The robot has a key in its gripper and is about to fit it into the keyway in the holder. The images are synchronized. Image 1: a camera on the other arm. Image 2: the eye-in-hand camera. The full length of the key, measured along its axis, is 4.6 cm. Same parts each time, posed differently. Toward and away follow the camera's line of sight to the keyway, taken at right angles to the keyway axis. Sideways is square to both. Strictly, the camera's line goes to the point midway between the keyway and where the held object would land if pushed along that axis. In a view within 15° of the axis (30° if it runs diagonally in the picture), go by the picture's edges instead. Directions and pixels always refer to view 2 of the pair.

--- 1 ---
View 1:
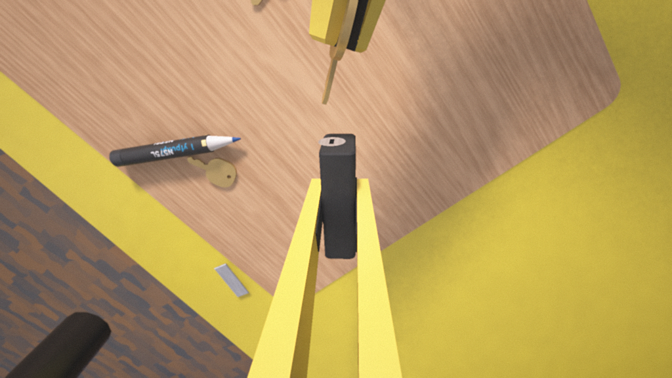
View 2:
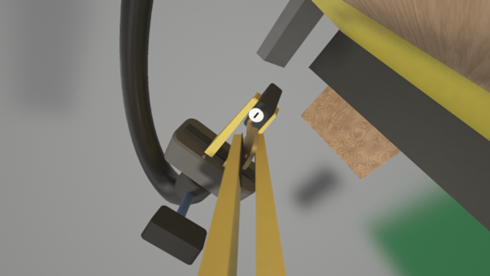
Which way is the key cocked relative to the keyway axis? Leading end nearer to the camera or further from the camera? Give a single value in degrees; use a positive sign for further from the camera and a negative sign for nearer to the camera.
-3
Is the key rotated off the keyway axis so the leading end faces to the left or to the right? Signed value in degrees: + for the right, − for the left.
-16
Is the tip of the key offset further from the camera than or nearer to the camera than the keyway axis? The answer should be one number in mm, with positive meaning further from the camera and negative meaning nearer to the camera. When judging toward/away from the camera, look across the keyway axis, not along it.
-1.9
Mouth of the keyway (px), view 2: [256, 115]
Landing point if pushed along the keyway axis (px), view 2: [254, 112]

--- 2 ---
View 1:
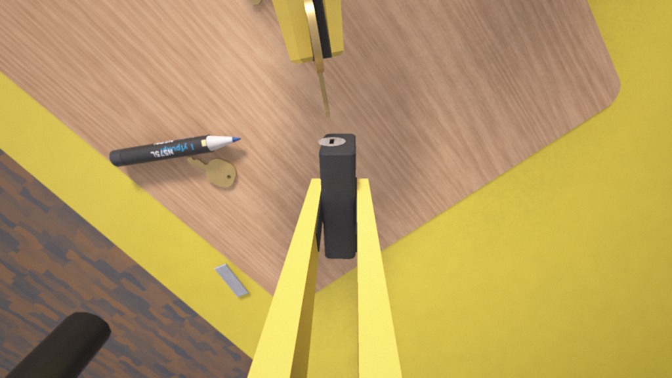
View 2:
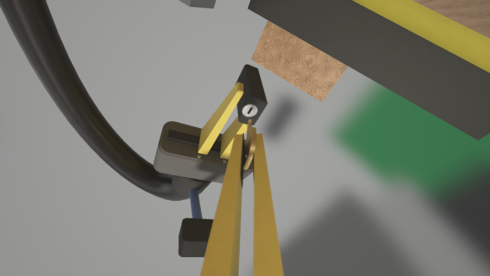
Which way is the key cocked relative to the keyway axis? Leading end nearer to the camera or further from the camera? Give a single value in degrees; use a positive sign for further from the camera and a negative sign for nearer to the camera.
+6
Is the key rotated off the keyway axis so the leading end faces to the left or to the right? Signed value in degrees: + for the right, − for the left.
+6
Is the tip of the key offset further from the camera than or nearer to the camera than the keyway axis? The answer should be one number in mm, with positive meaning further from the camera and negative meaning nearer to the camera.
+0.4
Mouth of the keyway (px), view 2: [249, 110]
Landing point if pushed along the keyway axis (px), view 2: [248, 111]

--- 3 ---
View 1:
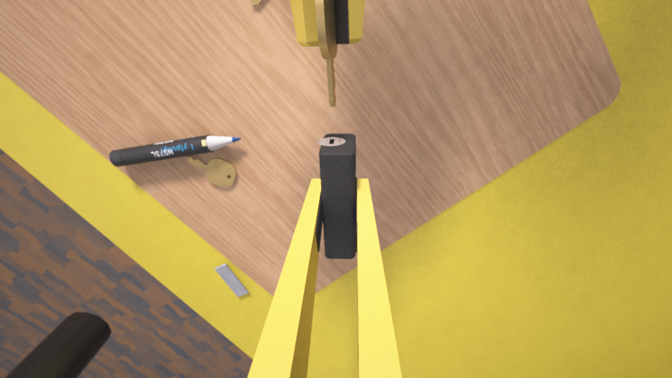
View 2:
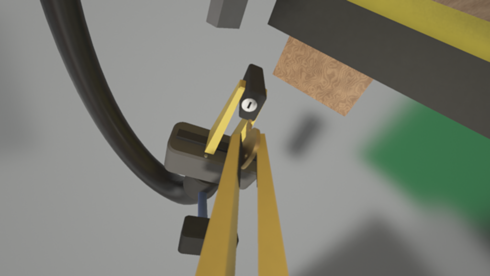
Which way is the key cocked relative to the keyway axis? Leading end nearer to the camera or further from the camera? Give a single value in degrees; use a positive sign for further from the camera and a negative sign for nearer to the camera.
+1
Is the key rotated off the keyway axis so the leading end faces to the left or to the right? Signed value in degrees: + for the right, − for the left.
+1
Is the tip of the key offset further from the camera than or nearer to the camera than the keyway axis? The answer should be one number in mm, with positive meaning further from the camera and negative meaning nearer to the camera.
+3.8
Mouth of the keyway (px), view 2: [249, 105]
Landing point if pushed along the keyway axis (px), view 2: [249, 108]

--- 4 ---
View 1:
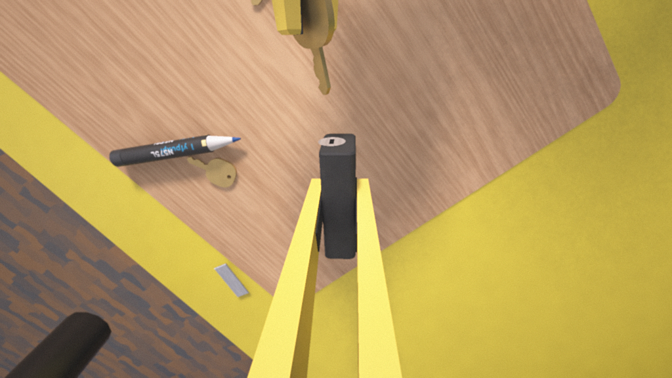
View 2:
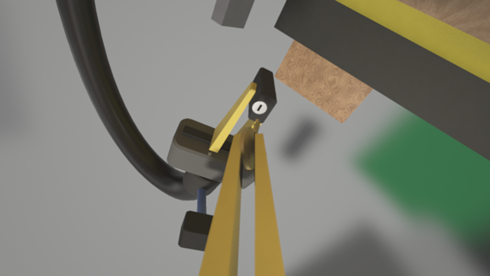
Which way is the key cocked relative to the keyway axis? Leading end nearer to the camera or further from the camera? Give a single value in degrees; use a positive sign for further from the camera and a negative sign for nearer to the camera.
0
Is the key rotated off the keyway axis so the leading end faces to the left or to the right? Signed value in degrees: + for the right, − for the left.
+11
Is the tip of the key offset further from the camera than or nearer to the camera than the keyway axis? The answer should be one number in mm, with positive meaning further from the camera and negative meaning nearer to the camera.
-2.0
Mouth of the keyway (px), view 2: [259, 107]
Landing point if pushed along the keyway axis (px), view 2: [258, 105]

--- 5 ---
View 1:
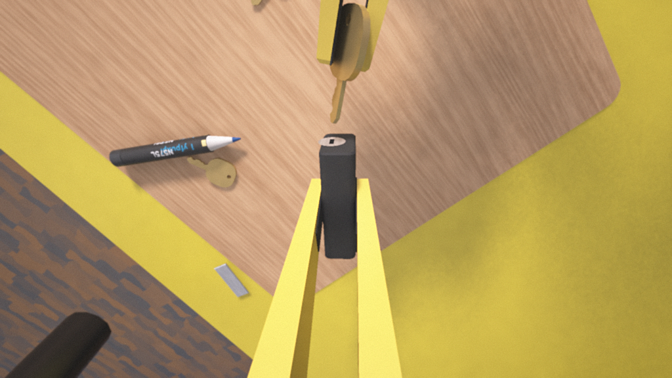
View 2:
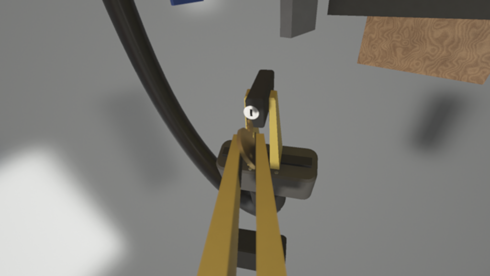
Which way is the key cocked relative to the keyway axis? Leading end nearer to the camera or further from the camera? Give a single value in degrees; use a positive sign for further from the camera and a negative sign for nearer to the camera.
+4
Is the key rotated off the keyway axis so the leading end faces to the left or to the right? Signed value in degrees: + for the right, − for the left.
-11
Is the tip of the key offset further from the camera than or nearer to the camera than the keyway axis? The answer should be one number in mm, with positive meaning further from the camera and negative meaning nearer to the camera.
+0.8
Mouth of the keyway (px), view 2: [251, 112]
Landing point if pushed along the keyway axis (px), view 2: [252, 114]

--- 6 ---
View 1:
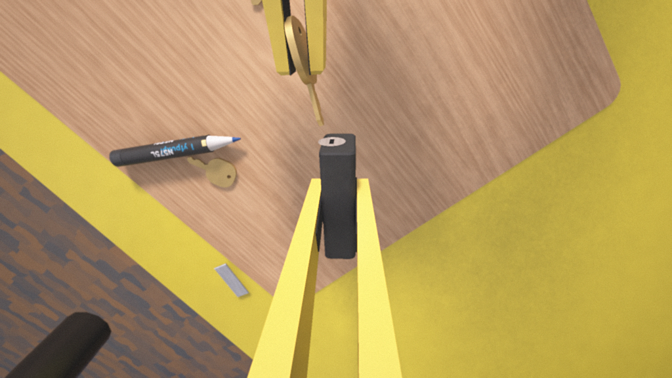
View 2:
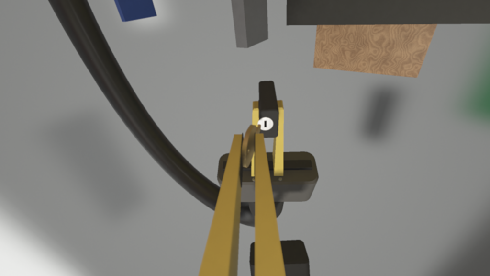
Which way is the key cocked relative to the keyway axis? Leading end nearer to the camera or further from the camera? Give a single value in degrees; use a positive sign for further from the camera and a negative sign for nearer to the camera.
+11
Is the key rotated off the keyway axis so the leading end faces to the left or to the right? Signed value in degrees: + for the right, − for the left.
+13
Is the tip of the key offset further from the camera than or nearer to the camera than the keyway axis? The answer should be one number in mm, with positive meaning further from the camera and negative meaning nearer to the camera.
-2.9
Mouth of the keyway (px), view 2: [265, 124]
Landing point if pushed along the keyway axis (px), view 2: [259, 121]
